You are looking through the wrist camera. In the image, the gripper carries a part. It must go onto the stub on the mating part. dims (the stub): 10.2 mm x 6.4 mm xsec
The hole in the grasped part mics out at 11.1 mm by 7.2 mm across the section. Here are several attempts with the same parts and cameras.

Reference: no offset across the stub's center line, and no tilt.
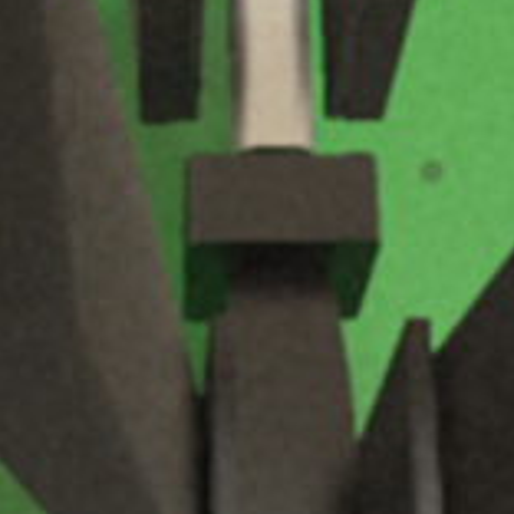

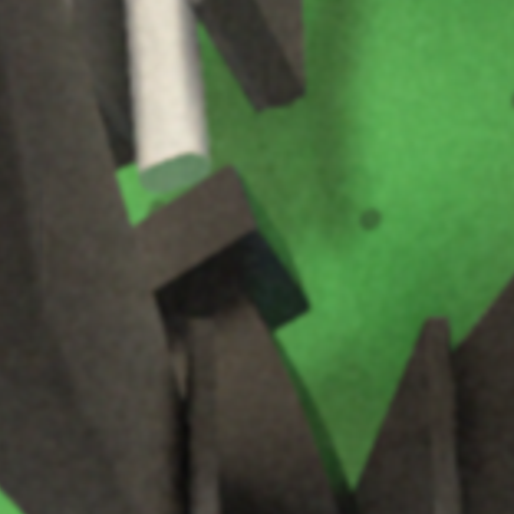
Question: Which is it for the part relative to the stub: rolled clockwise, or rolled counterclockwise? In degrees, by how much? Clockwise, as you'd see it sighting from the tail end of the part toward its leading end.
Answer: counterclockwise, 1.2°
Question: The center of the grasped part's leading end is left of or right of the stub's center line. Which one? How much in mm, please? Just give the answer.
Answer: right, 0.9 mm
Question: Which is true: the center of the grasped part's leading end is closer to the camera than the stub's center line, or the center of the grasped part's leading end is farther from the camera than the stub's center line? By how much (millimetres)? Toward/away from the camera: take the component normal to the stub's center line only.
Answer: closer, 5.4 mm
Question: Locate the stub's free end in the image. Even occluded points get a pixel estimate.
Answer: (174, 172)

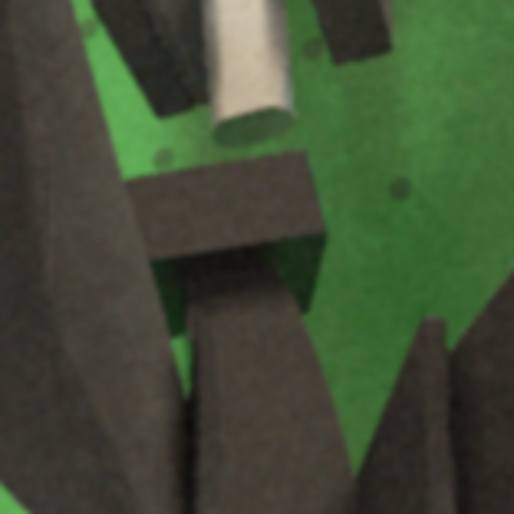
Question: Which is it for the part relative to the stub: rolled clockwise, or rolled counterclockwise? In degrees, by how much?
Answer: clockwise, 21.8°
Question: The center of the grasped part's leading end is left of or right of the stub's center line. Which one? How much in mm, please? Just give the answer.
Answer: left, 5.8 mm
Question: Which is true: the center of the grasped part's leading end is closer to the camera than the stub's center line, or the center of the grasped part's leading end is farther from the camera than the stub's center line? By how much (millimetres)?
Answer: farther, 2.1 mm
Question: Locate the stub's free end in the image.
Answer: (252, 127)

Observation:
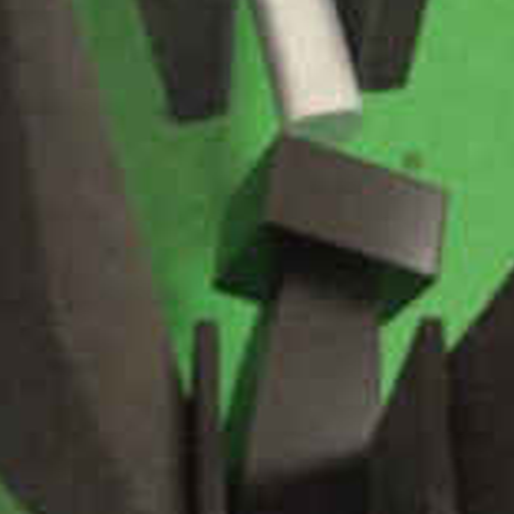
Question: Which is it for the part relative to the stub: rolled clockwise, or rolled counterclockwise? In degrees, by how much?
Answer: clockwise, 18.3°
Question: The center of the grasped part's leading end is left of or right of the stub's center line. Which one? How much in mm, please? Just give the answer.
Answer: left, 0.9 mm
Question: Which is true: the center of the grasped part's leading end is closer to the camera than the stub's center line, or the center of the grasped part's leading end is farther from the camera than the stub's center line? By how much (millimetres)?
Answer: closer, 3.1 mm
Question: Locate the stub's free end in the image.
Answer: (324, 130)

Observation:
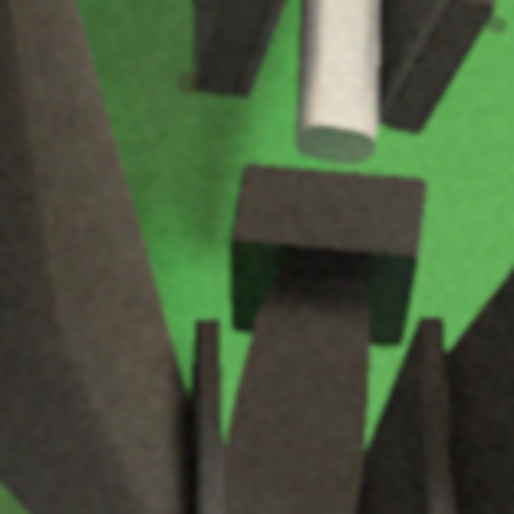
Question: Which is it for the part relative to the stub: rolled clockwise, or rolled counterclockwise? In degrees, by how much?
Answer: counterclockwise, 16.1°
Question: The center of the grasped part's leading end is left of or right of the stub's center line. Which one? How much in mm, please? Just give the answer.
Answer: left, 0.2 mm
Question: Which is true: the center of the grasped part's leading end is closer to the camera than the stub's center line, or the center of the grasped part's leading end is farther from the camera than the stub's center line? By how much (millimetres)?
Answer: farther, 2.5 mm
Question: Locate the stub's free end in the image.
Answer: (335, 144)

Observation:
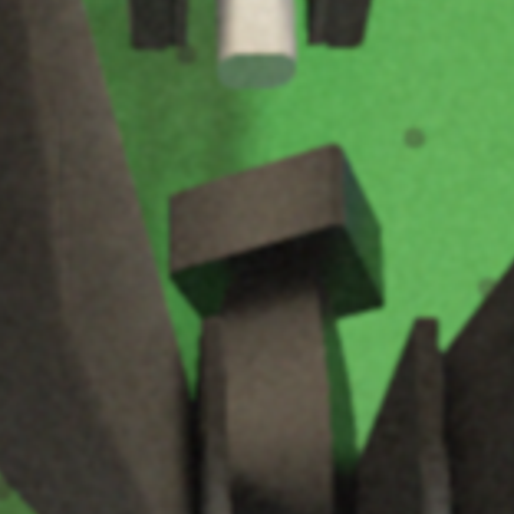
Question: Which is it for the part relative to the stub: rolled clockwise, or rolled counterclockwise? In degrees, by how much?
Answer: counterclockwise, 26.3°
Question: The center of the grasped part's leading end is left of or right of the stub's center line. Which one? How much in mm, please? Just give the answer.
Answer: right, 1.8 mm
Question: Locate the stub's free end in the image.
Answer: (257, 70)

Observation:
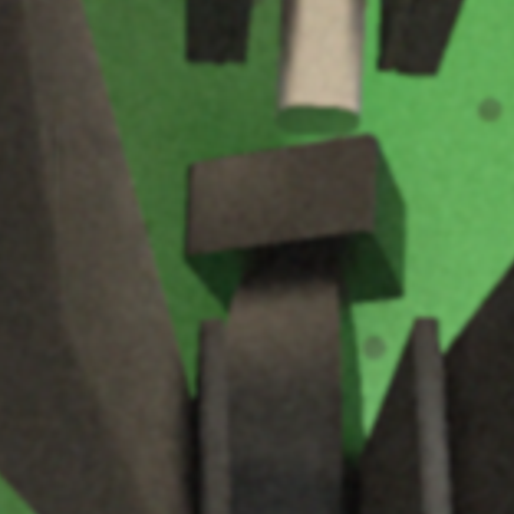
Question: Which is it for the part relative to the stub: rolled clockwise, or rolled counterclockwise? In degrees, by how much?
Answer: counterclockwise, 22.8°
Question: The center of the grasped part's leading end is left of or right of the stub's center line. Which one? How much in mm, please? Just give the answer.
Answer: left, 1.6 mm
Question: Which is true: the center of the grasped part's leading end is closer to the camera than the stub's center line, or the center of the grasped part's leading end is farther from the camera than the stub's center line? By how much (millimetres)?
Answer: closer, 0.2 mm
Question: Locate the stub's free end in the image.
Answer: (317, 120)

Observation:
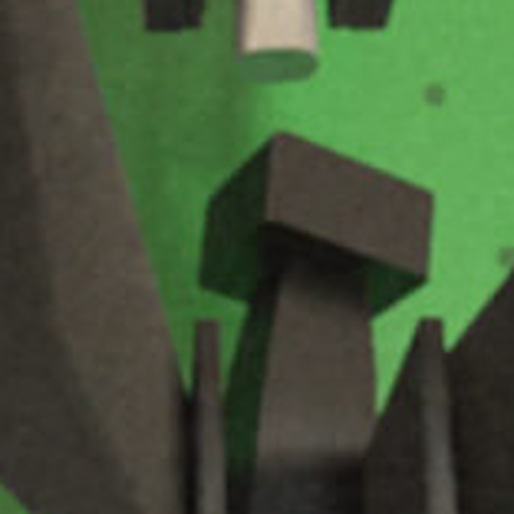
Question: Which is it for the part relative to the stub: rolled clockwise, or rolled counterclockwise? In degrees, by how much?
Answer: clockwise, 25.2°
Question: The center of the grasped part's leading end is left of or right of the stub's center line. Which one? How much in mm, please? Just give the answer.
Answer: right, 4.5 mm
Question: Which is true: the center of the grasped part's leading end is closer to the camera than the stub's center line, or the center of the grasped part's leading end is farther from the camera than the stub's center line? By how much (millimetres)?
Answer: farther, 0.9 mm
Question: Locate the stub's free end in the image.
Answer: (276, 66)
